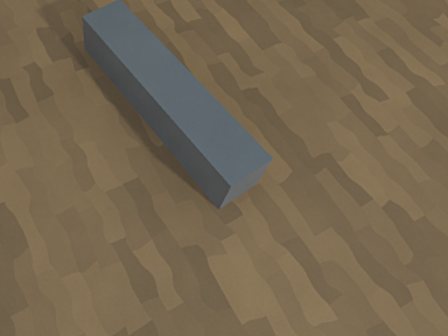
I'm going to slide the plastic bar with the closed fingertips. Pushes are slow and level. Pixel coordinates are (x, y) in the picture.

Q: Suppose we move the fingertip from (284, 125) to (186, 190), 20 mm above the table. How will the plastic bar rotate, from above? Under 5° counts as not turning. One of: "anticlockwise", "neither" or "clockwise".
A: clockwise
